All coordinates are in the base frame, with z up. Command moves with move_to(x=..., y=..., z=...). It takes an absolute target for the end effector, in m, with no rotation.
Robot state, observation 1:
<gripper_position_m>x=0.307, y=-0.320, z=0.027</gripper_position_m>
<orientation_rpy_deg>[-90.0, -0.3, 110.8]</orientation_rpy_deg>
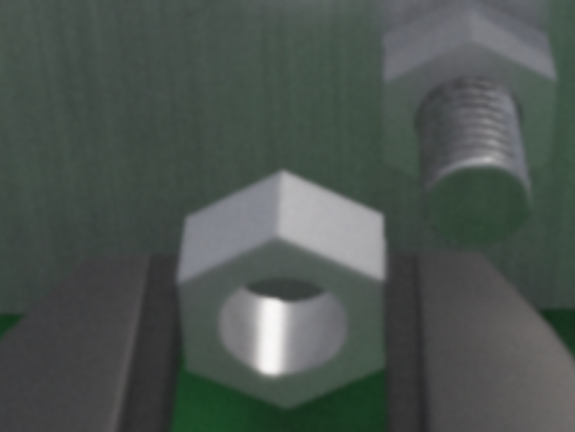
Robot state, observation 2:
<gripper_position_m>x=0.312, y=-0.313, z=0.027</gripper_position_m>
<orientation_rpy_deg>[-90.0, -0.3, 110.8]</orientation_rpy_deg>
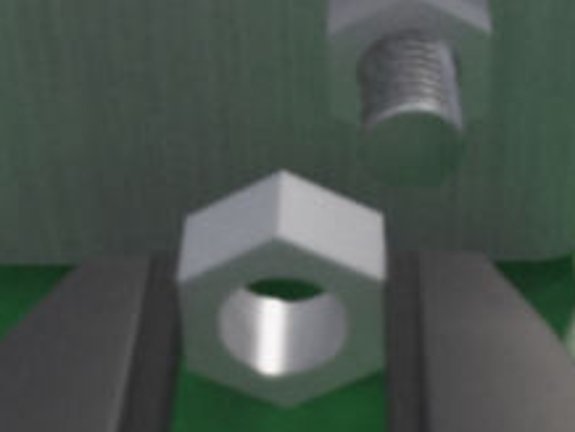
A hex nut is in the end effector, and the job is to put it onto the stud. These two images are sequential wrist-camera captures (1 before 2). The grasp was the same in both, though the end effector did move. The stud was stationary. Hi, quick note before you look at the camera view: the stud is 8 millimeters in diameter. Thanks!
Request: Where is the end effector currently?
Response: x=0.312, y=-0.313, z=0.027
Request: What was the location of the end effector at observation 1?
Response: x=0.307, y=-0.320, z=0.027
